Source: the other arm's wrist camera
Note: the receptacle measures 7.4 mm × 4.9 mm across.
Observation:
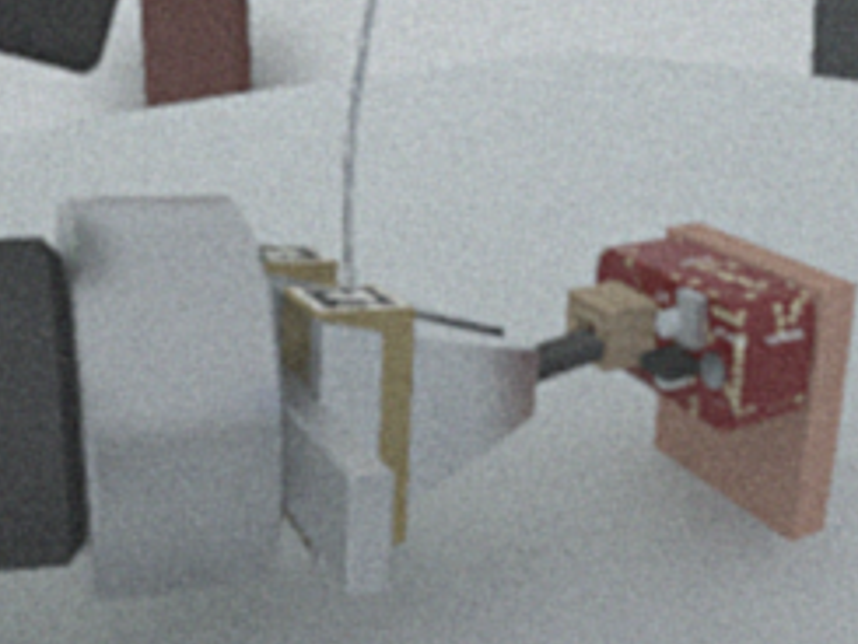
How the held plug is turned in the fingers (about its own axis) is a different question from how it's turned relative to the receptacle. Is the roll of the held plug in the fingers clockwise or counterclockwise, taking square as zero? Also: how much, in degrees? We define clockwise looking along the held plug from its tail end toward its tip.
Can't tell exactly from this view: somewhere between 31 degrees clockwise and 18 degrees counterclockwise. I'd look again from closer, or from another side.

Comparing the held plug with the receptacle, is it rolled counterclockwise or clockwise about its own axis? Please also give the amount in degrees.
Hard to tell from this view: probably between 42 degrees clockwise and 6 degrees counterclockwise. I'd look again from closer, or from another side.

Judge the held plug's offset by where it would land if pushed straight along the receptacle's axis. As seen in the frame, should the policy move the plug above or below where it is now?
Above

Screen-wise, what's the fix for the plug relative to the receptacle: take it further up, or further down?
Take it further up on the screen.

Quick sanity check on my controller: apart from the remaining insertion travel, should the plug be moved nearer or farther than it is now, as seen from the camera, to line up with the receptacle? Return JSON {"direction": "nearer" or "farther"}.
{"direction": "farther"}

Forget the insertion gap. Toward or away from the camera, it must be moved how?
Away from the camera
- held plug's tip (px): (593, 343)
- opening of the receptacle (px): (586, 330)
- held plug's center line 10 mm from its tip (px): (555, 357)
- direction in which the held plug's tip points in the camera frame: [0.85, -0.23, 0.48]
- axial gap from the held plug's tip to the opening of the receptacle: 0.6 mm
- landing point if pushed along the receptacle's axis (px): (596, 343)
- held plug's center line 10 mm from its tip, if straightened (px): (552, 352)
